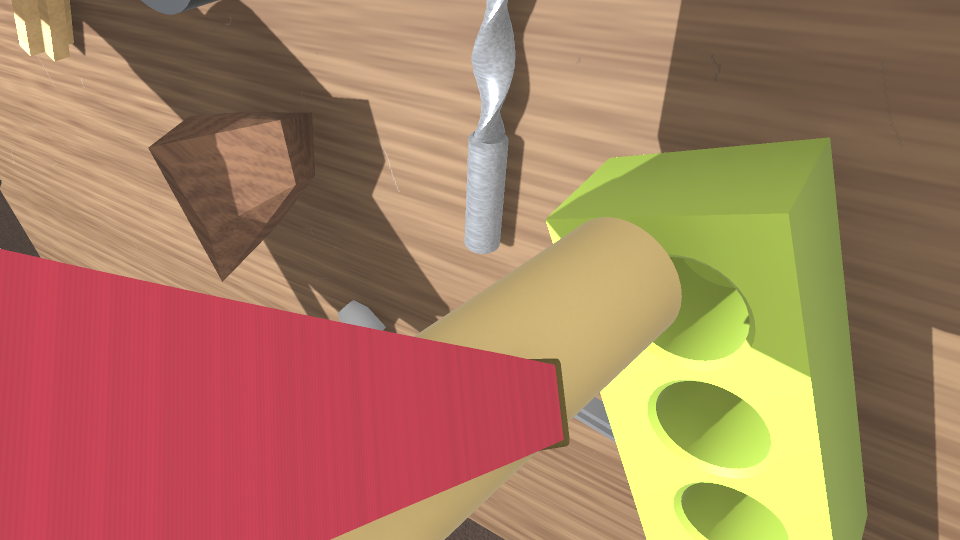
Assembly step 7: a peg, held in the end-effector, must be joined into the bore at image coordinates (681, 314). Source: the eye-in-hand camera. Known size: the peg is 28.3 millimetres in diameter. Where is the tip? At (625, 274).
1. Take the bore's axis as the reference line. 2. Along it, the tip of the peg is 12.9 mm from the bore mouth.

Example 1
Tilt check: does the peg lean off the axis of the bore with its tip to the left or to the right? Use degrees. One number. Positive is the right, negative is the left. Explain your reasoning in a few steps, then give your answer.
Tip at (625, 274)
30 mm back along its center line: (536, 345)
If it were straight, that would be at (557, 360)
The difference has a component of 26.0 px to the left
At about 5.41 px/mm, that's 26.0 / 5.41 = 4.8 mm
Its tail end leans asin(4.8 / 30) = 9° that way, so its tip points to the right
=> 9
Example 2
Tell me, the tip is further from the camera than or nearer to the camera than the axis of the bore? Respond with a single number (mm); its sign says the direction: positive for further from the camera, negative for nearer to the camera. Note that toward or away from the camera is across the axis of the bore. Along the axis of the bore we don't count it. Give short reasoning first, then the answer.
Tip at (625, 274), bore at (681, 314)
Gap along the axis ≈ 12.9 mm
Pushed straight in, it lands at (649, 244)
Its miss has a component of 41.4 px nearer to the camera
Scale that way ≈ 3.31 px/mm
Offset = 41.4 / 3.31 = 12.5 mm
=> -12.5
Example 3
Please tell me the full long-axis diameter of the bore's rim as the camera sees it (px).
132 px
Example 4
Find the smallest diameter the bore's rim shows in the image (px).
94 px
